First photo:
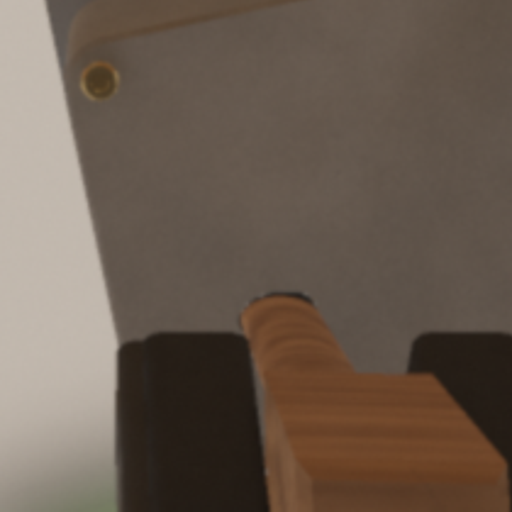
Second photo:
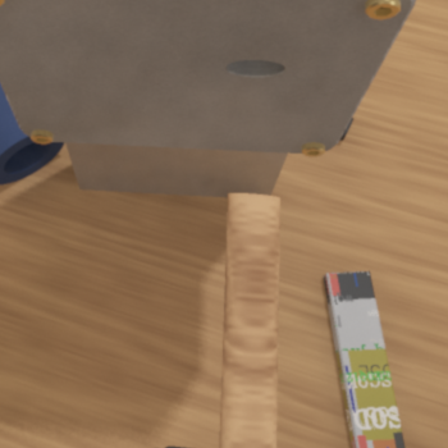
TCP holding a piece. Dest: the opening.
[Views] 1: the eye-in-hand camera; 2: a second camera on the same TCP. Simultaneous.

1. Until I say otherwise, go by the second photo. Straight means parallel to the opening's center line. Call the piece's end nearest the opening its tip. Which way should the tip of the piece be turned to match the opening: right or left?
Left
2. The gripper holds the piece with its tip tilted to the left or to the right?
The tip is tilted to the right.
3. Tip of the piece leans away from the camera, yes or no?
No
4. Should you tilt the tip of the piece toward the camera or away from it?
away
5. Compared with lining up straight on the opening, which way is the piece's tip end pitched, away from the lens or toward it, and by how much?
Toward the lens, 11°
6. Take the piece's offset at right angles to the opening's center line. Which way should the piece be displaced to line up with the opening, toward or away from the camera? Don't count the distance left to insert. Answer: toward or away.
toward
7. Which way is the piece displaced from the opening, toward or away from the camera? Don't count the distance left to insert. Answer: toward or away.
away
